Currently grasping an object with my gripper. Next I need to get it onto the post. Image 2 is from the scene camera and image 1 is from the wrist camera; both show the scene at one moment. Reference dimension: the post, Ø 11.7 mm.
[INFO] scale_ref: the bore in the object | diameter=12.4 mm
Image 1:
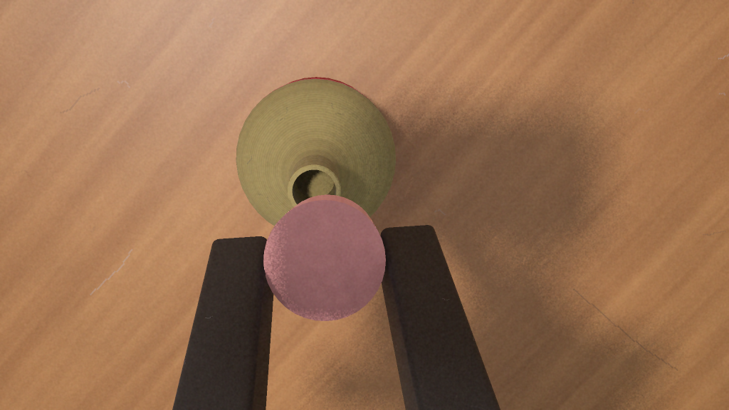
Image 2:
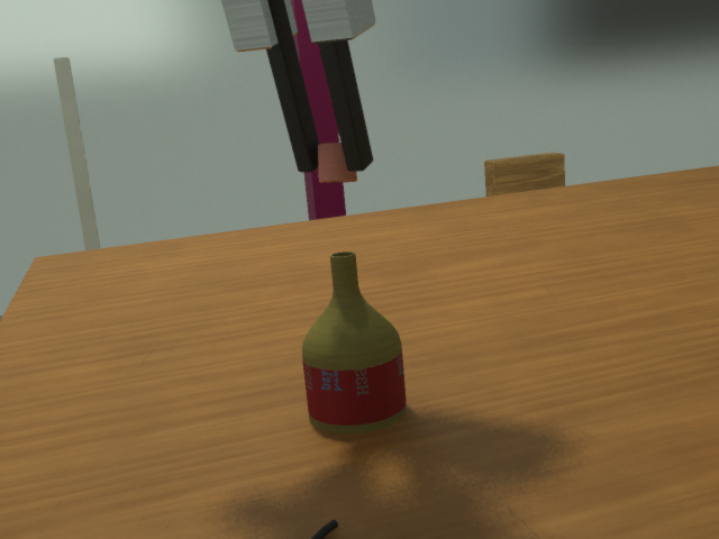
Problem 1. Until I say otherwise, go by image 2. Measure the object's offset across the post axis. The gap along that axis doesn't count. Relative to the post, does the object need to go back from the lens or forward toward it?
Back from the lens, 3 mm.
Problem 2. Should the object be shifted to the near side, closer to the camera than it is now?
No
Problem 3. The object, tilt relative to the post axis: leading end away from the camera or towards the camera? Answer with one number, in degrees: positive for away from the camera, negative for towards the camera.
-9
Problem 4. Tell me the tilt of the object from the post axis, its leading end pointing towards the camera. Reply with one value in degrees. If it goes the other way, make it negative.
9
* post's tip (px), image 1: [314, 191]
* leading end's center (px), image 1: [327, 245]
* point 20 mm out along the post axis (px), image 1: [312, 213]
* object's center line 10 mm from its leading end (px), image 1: [326, 254]
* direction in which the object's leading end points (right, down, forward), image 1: [-0.04, -0.06, 1.00]
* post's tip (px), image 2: [342, 254]
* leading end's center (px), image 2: [337, 181]
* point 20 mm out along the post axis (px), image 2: [338, 210]
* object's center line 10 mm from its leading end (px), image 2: [337, 158]
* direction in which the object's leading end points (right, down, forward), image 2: [0.03, 1.00, 0.07]
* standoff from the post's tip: 33 mm
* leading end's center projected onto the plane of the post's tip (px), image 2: [345, 255]
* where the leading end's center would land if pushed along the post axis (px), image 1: [326, 201]
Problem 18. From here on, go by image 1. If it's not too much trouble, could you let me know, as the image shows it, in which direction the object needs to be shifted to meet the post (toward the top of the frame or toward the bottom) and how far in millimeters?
Toward the top of the frame, 2 mm
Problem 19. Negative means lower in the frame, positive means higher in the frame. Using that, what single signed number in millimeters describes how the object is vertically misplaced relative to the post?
-2 mm
